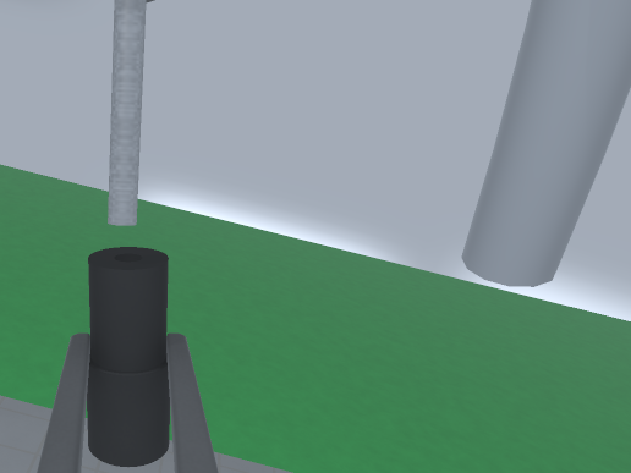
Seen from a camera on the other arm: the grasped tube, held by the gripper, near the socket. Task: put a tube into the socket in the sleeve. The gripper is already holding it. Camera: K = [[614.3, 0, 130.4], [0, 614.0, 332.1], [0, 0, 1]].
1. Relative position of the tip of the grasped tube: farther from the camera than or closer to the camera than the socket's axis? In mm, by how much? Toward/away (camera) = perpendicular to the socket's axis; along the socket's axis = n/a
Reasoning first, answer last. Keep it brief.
Tip at (122, 223), socket at (128, 257)
Gap along the axis ≈ 9.4 mm
Pushed straight in, it lands at (122, 261)
Its miss has a component of 4.1 px closer to the camera
Scale that way ≈ 1.18 px/mm
Offset = 4.1 / 1.18 = 3.5 mm
Final answer: Closer, 3.5 mm
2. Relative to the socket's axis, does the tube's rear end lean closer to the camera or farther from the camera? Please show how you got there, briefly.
If it were straight, the tube would be seen about 77° from end-on
It's seen about 83° from end-on
Its rear end leans 83 - 77 = 6° farther from the camera, so its tip points closer to the camera
Final answer: Farther
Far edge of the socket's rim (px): (128, 253)
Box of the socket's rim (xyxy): [114, 253, 142, 261]
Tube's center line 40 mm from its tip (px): (128, 38)
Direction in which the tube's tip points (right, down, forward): [-0.04, 0.95, 0.29]
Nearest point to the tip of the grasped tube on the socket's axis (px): (128, 220)
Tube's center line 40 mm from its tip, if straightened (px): (121, 36)
